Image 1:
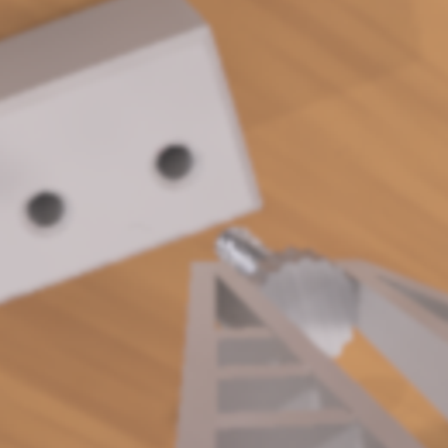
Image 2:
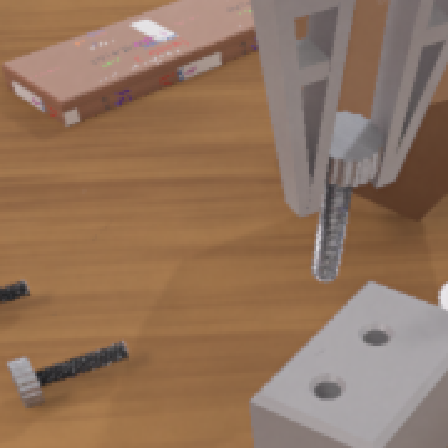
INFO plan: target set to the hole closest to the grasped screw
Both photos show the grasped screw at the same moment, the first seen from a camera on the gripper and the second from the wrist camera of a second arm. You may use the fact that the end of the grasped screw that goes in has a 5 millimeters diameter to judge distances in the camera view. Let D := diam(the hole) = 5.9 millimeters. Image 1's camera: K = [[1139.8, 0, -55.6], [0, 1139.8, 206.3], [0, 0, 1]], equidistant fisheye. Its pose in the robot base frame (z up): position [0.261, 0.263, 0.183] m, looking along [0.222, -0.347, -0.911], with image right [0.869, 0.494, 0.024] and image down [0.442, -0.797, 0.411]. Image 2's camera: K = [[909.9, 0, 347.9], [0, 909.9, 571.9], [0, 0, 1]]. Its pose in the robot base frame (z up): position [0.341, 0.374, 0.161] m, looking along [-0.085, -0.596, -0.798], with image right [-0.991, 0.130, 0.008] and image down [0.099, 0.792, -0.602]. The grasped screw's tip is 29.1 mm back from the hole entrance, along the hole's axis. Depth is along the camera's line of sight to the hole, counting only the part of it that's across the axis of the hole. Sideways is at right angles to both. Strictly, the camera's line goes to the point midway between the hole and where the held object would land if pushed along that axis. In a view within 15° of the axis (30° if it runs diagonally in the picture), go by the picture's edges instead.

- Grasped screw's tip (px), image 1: (233, 245)
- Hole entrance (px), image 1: (176, 165)
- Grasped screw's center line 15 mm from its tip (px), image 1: (267, 277)
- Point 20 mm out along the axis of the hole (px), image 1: (207, 222)
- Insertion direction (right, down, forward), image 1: [-0.02, -0.41, 0.91]
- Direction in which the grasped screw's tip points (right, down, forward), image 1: [-0.01, -0.21, 0.98]
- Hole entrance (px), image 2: (327, 386)
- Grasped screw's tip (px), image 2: (324, 272)
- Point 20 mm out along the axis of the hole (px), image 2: (326, 308)
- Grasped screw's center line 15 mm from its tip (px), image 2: (334, 207)
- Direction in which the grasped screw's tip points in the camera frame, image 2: [-0.14, 0.46, 0.88]
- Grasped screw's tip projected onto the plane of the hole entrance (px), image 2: (326, 391)
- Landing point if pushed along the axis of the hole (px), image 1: (184, 158)
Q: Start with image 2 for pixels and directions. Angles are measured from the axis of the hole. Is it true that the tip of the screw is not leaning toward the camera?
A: Yes
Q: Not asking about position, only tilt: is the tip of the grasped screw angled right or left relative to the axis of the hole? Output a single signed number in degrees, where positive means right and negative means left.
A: -8
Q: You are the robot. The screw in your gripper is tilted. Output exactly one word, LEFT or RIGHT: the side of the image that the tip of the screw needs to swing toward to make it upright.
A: RIGHT
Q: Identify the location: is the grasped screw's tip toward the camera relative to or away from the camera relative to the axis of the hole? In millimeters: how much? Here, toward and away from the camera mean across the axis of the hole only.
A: Toward, 1.6 mm
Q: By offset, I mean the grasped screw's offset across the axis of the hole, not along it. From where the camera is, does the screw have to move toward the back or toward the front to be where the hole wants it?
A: back
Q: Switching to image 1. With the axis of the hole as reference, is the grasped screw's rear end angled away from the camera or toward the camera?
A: Toward
